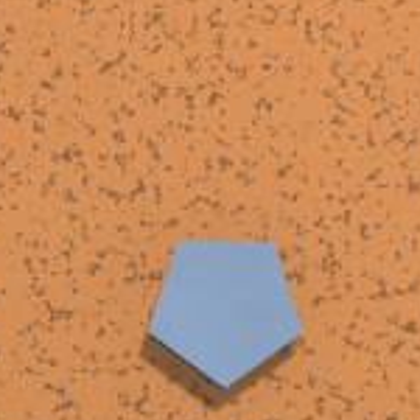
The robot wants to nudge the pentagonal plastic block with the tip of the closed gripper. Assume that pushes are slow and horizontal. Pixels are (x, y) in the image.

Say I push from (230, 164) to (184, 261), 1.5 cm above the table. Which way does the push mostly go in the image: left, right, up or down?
down

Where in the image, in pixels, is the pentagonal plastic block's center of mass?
(224, 309)

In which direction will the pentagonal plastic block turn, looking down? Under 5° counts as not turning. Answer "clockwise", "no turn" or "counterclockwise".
counterclockwise
